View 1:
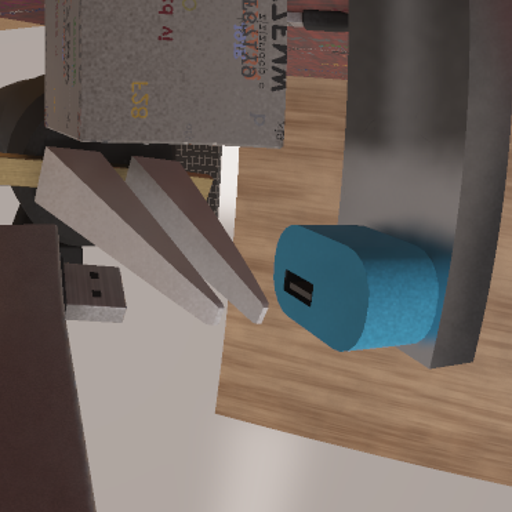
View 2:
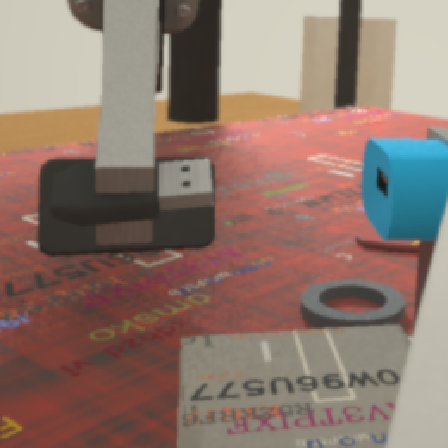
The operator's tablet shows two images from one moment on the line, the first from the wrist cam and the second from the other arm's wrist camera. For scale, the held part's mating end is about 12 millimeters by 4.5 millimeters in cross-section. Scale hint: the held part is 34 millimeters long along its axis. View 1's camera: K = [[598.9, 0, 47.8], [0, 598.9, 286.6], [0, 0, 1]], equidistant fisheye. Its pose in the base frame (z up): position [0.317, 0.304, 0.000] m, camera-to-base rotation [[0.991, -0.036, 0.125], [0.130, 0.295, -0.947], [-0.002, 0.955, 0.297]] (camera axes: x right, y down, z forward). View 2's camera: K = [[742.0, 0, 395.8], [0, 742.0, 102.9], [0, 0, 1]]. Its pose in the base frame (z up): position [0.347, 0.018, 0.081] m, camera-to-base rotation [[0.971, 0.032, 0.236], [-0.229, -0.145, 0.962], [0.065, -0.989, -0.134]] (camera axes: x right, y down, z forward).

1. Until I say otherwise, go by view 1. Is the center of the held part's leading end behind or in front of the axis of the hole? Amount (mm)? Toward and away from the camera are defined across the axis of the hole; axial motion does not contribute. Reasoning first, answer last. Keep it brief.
View 1: tip at (121, 294), hole at (297, 287)
View 2: tip at (211, 181), hole at (382, 182)
Let g be the gap along the axis, d the offset away from view 1's camera, and s the offset downward in view 1
s ≈ -0.1 mm
In view 1 it looks 35.2 mm out along the axis: 0.86 g + 0.52 d = 35.2
In view 2 it looks 40.0 mm out along the axis: 0.98 g - 0.22 d + 0.02 s = 40.0
Solving: g = 40.8 mm, d = 0.1 mm
=> behind, 0.1 mm

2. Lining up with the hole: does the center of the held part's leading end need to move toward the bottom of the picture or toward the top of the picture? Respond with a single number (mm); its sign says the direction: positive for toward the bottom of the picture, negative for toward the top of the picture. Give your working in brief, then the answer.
Tip at (121, 294), hole at (297, 287)
Gap along the axis ≈ 41.1 mm
Pushed straight in, it lands at (297, 287)
Its miss has a component of 0.4 px toward the top of the picture
Scale that way ≈ 4.5 px/mm
Offset = 0.4 / 4.5 = 0.1 mm
=> 0.1

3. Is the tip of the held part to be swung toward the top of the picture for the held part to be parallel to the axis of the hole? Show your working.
Tip at (121, 294)
10 mm back along its center line: (72, 291)
If it were straight, that would be at (72, 296)
The difference has a component of 5.3 px toward the top of the picture
At about 5.03 px/mm, that's 5.3 / 5.03 = 1.1 mm
Its back end leans asin(1.1 / 10) = 6° that way, so its tip points toward the bottom of the picture
=> yes

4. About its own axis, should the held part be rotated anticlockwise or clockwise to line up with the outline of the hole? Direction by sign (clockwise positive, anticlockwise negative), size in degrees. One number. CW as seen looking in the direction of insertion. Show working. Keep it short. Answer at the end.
Across its tip, its midline runs from (118, 302) to (123, 286)
Matched to the hole, that would run from (119, 305) to (122, 283)
So it's rolled about 27° clockwise
=> -27
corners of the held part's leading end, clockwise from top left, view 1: (119, 266), (127, 308), (122, 323), (115, 282)
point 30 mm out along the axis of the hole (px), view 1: (173, 292)
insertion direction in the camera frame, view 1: [0.99, -0.04, 0.13]
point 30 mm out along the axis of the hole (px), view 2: (259, 181)
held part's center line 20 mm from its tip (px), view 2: (121, 190)
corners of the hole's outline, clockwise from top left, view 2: (377, 166), (388, 178), (387, 199), (376, 186)
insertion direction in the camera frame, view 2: [0.97, 0.03, 0.24]
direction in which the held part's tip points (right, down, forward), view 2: [0.96, -0.07, 0.26]
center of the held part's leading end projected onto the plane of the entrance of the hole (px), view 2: (382, 182)
